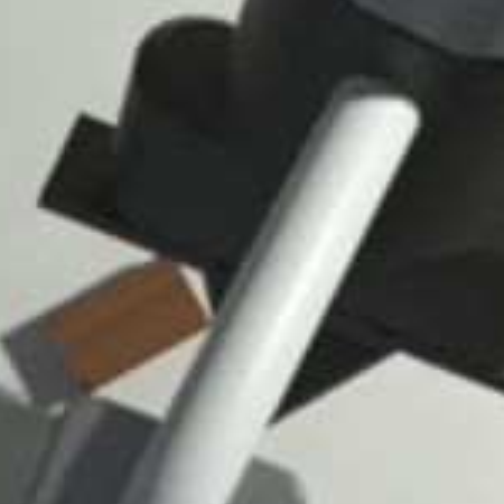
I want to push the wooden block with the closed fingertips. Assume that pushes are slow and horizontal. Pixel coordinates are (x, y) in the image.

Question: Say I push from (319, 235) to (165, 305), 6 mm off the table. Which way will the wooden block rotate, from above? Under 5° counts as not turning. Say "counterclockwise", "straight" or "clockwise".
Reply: straight
